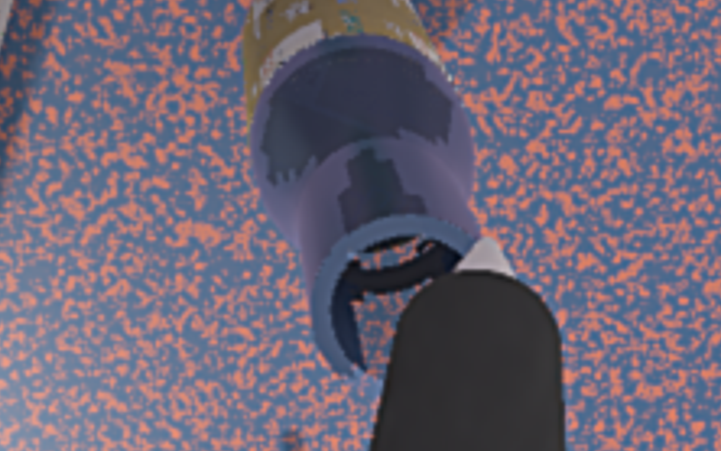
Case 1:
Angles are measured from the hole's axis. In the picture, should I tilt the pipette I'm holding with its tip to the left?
Yes
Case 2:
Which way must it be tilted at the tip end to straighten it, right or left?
left
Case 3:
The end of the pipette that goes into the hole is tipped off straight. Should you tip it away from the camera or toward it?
toward
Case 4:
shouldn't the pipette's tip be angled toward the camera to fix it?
yes
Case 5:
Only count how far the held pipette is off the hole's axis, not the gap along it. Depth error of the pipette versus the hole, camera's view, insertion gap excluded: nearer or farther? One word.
nearer
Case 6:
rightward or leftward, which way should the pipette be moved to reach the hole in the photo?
leftward
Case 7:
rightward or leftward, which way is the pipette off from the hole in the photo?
rightward
